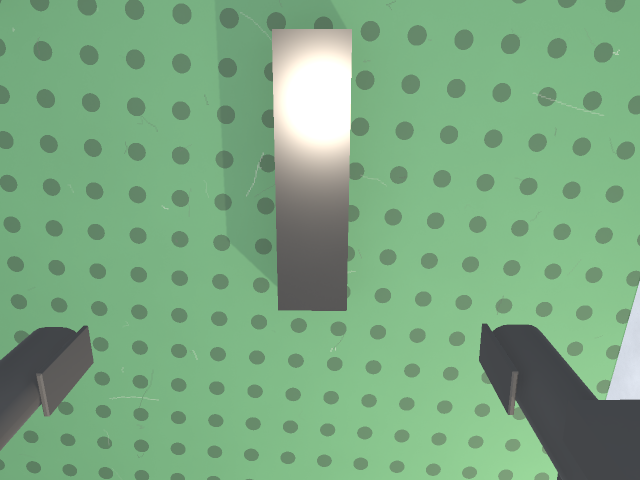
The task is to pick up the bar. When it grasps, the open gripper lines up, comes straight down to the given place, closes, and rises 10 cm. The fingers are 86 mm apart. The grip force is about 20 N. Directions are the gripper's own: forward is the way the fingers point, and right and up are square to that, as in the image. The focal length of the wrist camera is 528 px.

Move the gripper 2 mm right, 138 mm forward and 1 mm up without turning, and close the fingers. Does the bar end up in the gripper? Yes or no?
No

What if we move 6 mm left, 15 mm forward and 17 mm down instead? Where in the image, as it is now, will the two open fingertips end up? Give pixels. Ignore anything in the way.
(102, 374) and (436, 373)

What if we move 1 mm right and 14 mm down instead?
(103, 399) and (478, 397)

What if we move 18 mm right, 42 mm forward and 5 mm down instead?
(211, 292) and (499, 290)

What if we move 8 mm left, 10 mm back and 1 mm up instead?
(33, 363) and (455, 361)
